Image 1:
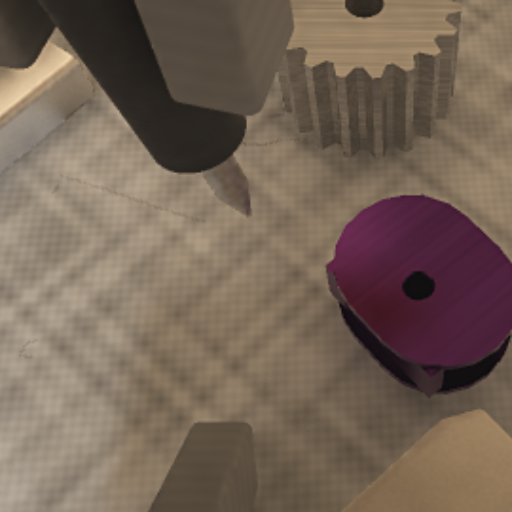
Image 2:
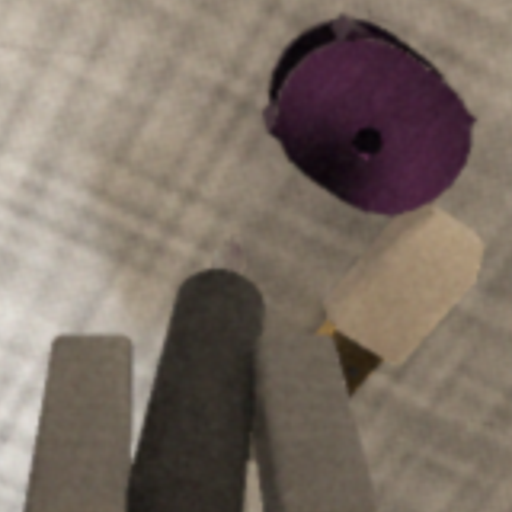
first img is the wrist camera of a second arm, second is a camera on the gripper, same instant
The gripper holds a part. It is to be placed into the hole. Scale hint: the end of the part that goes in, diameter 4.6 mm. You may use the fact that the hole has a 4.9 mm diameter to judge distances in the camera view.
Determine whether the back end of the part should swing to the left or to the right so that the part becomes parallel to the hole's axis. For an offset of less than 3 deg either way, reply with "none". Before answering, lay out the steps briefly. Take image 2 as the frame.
Tip at (232, 236)
50 mm back along its center line: (188, 475)
If it were straight, that would be at (264, 465)
The difference has a component of 76.4 px to the left
At about 9.72 px/mm, that's 76.4 / 9.72 = 7.9 mm
Its back end leans asin(7.9 / 50) = 9° that way, so its tip points to the right
=> right
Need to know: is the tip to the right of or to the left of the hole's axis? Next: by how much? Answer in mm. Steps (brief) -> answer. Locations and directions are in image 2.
Tip at (232, 236), hole at (367, 142)
Gap along the axis ≈ 22.3 mm
Pushed straight in, it lands at (224, 174)
Its miss has a component of 146.9 px to the left
Scale that way ≈ 6.11 px/mm
Offset = 146.9 / 6.11 = 24.0 mm
=> 24.0 mm left
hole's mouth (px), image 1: (418, 285)
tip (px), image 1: (248, 215)
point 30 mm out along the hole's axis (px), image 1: (424, 184)
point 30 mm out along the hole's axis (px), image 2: (408, 225)
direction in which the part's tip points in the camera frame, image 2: [0.15, -0.39, 0.91]
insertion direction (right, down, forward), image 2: [0.00, -0.36, 0.93]
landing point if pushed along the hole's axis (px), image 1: (271, 286)
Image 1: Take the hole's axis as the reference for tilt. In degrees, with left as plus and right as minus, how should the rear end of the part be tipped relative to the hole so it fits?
-9°
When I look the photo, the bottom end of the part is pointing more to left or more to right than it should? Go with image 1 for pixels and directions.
right
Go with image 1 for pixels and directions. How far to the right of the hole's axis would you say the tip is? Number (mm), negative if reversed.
-23.9
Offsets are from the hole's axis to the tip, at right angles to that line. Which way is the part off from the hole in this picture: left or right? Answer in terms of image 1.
left
